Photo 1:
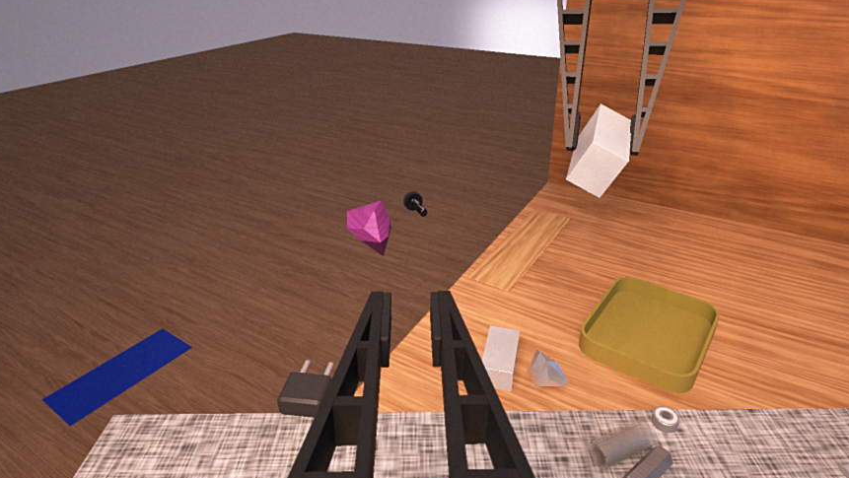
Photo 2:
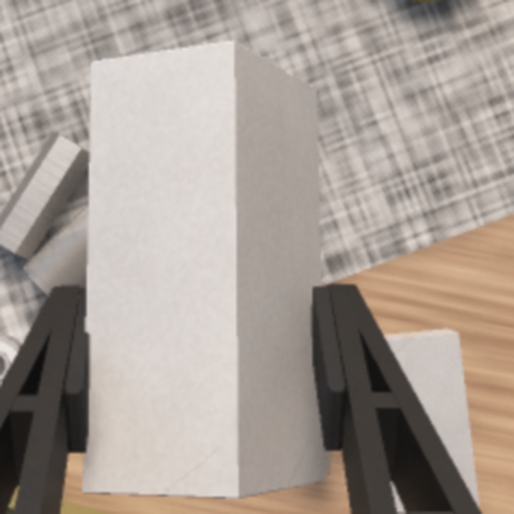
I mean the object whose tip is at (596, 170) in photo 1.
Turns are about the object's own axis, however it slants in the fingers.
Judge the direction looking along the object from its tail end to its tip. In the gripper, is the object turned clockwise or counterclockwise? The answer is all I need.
Counterclockwise

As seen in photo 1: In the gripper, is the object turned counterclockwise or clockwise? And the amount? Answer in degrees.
Clockwise, 28°

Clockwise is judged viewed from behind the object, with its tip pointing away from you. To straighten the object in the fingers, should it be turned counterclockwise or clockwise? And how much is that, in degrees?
Clockwise, 28°
